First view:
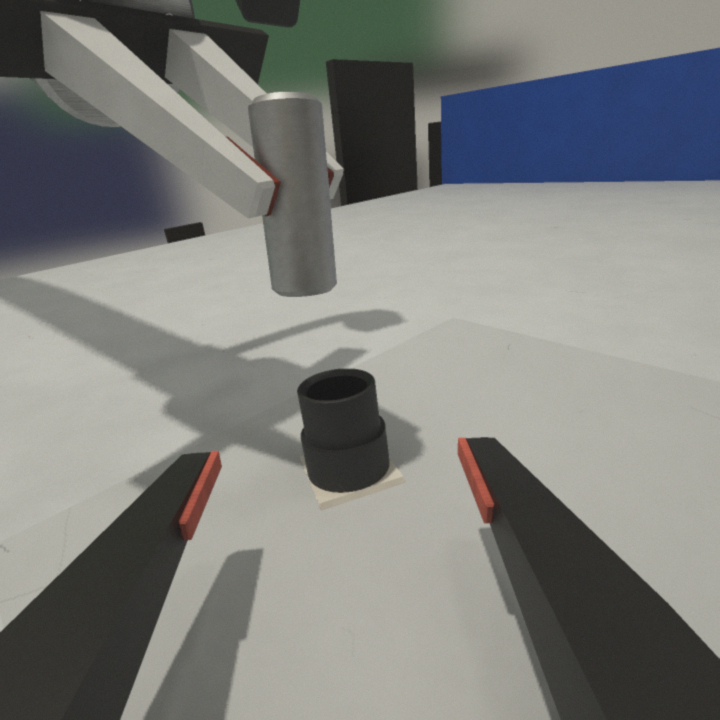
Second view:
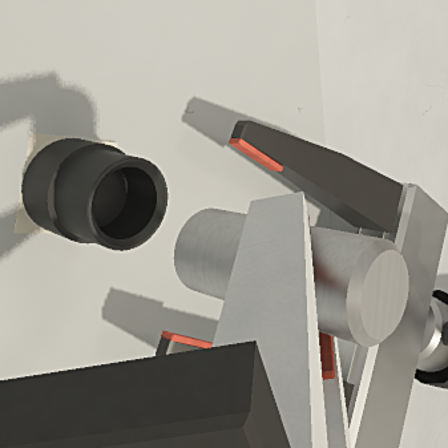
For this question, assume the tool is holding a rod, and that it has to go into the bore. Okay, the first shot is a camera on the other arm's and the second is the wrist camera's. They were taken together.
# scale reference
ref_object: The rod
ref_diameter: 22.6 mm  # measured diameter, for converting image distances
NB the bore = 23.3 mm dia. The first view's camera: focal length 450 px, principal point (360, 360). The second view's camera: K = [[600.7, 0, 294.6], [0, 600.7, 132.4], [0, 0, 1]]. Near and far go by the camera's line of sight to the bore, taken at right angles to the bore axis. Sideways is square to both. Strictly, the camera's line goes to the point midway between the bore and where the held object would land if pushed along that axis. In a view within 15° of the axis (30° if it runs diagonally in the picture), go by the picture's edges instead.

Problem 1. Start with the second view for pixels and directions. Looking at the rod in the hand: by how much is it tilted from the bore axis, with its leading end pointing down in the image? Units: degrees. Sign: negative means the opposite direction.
3.2
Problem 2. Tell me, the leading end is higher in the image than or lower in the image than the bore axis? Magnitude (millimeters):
6 mm lower
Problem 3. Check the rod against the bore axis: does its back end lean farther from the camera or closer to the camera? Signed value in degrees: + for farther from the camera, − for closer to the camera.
-2.2
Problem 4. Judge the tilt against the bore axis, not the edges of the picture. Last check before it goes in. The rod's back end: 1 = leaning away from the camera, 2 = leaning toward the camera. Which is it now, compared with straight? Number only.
2
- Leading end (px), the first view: (305, 291)
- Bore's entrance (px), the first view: (335, 383)
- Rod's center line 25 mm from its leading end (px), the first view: (297, 216)
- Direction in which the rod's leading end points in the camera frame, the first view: [0.07, 0.94, 0.33]
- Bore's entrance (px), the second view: (130, 204)
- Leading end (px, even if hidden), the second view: (202, 248)
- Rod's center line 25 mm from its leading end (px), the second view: (268, 264)
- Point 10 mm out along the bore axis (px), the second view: (149, 210)
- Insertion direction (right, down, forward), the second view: [-0.76, -0.10, 0.64]
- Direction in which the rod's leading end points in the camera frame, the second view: [-0.75, -0.04, 0.66]
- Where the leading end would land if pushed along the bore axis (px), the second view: (125, 221)
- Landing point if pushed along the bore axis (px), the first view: (321, 386)
